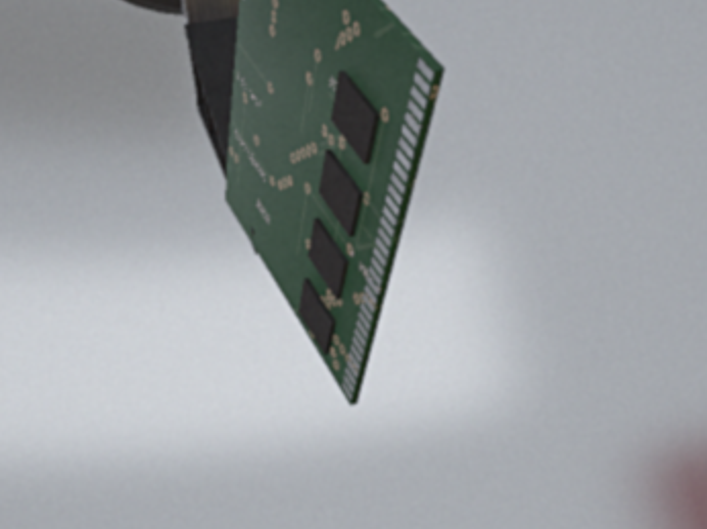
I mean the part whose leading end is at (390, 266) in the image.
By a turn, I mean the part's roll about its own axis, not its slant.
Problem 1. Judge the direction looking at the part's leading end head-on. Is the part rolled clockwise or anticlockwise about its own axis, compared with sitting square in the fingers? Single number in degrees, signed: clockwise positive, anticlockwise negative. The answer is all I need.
+11
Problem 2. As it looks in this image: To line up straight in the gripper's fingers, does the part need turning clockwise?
No
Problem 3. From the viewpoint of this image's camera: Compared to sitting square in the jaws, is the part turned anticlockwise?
No
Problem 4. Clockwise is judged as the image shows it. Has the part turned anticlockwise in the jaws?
No
